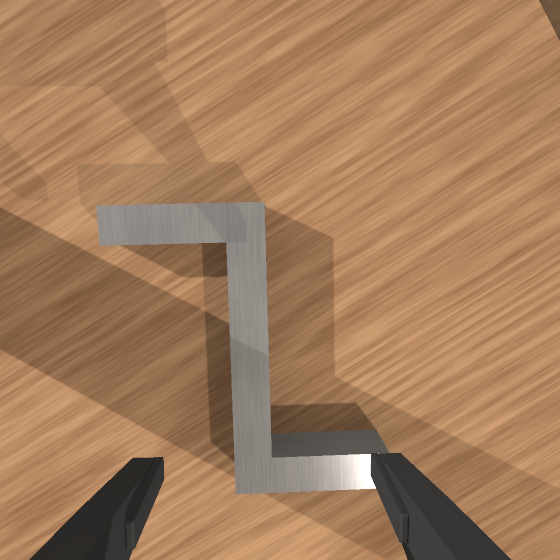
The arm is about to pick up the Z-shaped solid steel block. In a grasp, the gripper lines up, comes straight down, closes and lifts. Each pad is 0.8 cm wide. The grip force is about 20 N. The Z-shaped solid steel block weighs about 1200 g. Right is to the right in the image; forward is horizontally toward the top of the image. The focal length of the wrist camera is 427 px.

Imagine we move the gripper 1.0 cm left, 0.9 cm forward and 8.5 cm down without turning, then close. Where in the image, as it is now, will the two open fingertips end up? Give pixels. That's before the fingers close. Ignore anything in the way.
[184, 361] and [312, 360]

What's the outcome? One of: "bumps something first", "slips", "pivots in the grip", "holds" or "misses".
misses

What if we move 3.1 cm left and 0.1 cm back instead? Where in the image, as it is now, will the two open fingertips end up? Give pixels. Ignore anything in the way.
[65, 471] and [274, 468]

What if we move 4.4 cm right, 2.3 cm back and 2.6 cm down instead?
[298, 486] and [466, 483]

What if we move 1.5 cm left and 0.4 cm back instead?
[117, 479] and [324, 475]

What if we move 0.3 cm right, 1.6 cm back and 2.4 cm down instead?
[190, 471] and [362, 468]
